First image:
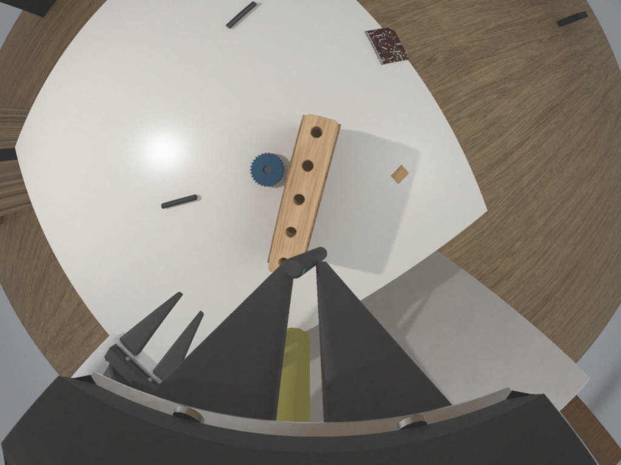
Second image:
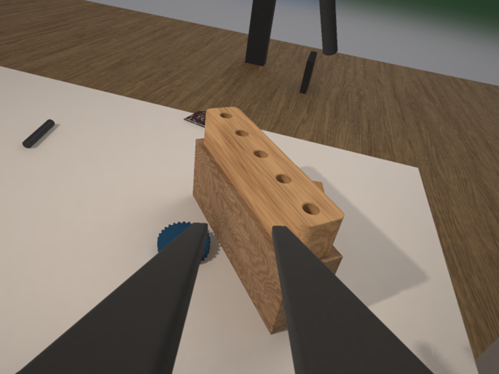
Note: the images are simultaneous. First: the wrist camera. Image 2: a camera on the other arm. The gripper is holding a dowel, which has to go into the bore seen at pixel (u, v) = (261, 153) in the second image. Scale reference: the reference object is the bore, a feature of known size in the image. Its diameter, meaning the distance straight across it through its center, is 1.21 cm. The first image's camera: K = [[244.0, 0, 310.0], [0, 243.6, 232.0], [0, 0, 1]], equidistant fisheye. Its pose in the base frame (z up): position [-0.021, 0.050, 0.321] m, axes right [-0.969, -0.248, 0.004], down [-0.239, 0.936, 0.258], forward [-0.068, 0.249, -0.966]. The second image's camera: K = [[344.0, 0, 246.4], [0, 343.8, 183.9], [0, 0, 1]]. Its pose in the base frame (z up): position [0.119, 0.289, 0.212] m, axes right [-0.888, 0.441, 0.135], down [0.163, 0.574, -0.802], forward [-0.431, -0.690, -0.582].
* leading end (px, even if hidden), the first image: (320, 253)
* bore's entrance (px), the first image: (299, 199)
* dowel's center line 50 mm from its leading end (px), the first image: (304, 262)
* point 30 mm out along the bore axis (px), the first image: (297, 203)
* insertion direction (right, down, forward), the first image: [0.00, -0.26, 0.97]
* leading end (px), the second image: (330, 53)
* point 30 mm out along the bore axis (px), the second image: (267, 120)
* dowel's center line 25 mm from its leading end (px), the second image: (328, 13)
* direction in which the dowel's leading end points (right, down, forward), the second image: [0.19, 0.82, 0.54]
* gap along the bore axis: 87.1 mm
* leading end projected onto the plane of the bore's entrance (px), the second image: (300, 163)
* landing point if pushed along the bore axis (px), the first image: (317, 225)
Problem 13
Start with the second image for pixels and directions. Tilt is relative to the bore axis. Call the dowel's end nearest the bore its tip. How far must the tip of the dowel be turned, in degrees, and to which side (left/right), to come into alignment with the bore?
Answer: 19 degrees, left
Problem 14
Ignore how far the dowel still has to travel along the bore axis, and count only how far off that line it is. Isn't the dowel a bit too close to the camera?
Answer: Yes
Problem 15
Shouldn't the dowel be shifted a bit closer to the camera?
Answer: No
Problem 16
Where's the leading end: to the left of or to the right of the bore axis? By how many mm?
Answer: right, 33.3 mm
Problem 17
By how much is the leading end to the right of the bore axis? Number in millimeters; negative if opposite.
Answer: 33.3
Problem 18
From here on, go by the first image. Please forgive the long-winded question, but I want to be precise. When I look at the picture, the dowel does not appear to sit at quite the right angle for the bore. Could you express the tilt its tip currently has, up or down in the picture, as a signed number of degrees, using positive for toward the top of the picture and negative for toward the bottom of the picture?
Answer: -14°
